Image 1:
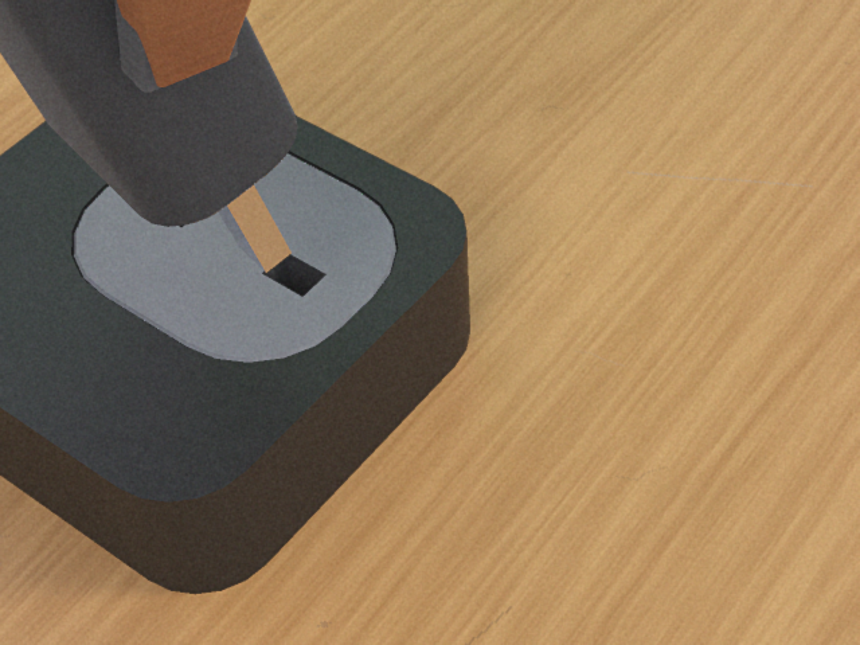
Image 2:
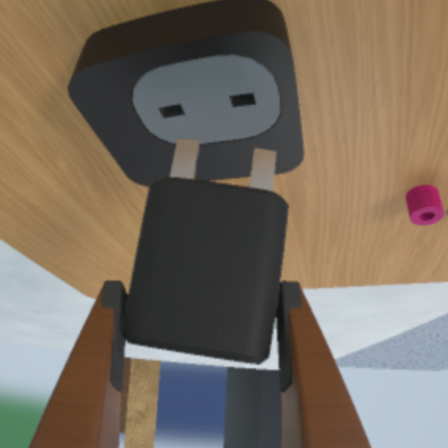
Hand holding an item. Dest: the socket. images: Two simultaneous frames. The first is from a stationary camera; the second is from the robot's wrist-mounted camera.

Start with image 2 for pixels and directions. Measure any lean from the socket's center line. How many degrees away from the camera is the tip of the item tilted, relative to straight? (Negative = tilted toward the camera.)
-13°
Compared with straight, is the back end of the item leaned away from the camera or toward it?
Away from the camera
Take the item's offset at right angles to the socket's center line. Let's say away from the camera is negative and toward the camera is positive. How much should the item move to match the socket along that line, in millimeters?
+3.8 mm
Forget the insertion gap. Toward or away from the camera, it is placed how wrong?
Too far away from the camera
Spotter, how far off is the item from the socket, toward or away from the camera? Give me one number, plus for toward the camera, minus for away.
-3.8 mm
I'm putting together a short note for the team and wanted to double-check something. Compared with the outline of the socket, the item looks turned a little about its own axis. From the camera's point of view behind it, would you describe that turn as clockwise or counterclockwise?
Clockwise
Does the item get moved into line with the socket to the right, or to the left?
left
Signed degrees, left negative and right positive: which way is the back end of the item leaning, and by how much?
-6°
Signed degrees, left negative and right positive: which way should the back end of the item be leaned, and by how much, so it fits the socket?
+6°
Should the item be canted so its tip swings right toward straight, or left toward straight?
Left
